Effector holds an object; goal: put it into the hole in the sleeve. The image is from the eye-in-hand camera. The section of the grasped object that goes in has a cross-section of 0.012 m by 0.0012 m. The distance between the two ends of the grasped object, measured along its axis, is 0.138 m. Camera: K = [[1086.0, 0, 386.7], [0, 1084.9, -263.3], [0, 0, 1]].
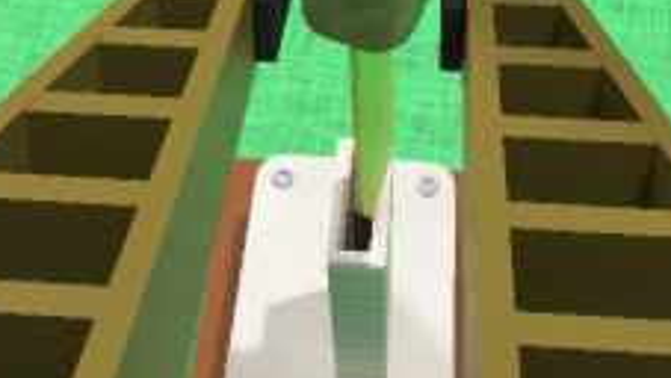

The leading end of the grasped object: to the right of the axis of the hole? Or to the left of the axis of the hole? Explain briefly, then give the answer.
Tip at [375, 200], hole at [360, 199]
Gap along the axis ≈ 0.2 mm
Pushed straight in, it lands at [375, 200]
Its miss has a component of 15.0 px right
Scale that way ≈ 6.64 px/mm
Offset = 15.0 / 6.64 = 2.3 mm
=> right

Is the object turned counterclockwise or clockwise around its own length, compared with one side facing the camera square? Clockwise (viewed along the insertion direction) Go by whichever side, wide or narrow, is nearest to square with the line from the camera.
clockwise

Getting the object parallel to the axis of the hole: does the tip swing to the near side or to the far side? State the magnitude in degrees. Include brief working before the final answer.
Tip at [375, 200]
30 mm back along its center line: [374, 90]
If it were straight, that would be at [374, 90]
The difference has a component of 0.0 px to the near side
At about 6.76 px/mm, that's 0.0 / 6.76 = 0.0 mm
Its upper end leans asin(0.0 / 30) = 0° that way
=> 0°

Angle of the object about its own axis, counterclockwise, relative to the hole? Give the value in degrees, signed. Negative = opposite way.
-18

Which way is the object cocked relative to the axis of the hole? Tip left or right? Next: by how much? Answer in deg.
0°

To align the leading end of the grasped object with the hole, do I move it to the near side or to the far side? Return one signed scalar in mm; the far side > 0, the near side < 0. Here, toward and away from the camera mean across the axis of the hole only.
0.4
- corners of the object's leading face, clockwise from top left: [381, 182], [384, 183], [370, 218], [366, 217]
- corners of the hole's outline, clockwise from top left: [351, 151], [377, 153], [370, 249], [342, 248]
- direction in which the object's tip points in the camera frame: [0.00, 0.76, 0.65]
